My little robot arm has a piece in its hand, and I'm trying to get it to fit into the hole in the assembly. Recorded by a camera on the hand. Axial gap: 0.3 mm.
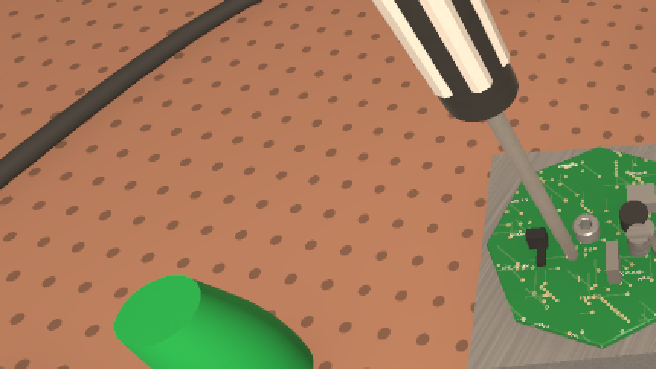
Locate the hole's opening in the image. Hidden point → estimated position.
(585, 223)
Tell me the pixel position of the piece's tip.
(572, 255)
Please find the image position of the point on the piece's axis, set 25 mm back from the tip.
(547, 210)
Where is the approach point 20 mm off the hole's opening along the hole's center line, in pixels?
(575, 182)
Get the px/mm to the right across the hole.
3.8
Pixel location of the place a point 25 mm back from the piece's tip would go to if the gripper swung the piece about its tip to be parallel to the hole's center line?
(558, 203)
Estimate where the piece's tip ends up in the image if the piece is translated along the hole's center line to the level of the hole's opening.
(573, 255)
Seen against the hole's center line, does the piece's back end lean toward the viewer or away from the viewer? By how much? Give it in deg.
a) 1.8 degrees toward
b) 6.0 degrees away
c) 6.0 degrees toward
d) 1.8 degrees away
a
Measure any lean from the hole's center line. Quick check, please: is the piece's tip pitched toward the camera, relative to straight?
No
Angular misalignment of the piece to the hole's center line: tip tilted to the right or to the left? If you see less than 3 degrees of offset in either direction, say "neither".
Right
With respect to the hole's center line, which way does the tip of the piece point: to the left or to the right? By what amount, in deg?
5.9 degrees right
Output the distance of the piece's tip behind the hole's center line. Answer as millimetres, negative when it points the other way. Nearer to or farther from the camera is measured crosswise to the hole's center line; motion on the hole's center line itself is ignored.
-8.3
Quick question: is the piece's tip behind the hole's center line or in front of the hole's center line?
In front
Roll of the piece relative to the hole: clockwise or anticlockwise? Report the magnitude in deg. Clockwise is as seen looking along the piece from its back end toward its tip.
Can't tell exactly from this view: probably between 22.0 degrees clockwise and 12.0 degrees anticlockwise. A closer look or another angle would help.
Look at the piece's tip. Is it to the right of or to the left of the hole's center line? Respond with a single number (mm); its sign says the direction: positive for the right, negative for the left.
-5.2
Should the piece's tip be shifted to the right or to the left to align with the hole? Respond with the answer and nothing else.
Right
